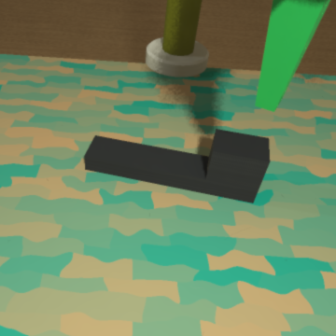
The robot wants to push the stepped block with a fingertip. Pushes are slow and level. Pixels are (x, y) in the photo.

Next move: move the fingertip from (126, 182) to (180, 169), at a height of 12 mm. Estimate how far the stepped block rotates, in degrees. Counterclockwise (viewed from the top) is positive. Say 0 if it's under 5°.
-18
